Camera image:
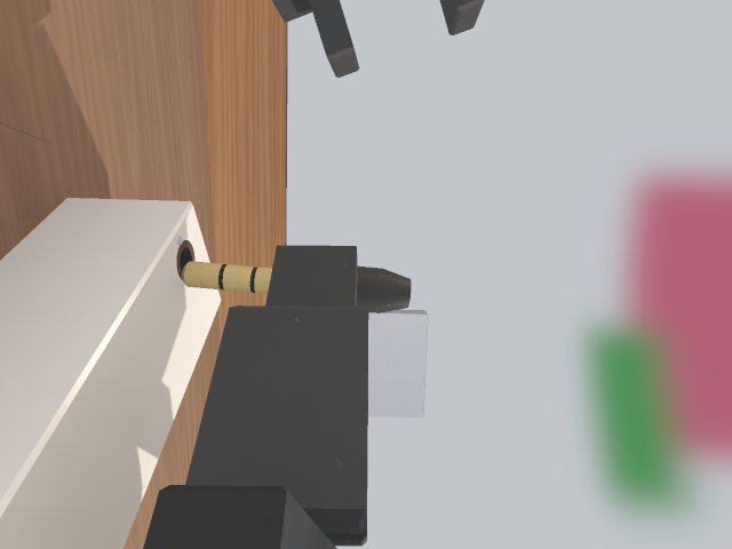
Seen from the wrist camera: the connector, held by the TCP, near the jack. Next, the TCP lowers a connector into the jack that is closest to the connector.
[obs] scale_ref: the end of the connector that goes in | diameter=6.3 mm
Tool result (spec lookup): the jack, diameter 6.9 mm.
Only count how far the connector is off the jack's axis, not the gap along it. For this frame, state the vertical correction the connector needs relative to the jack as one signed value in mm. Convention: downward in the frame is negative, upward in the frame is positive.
+3 mm
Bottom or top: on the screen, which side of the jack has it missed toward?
bottom
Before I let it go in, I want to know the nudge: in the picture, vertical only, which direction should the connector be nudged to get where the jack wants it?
Up
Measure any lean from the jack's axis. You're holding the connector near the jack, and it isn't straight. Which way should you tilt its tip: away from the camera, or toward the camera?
away
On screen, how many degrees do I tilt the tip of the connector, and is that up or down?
3°, down
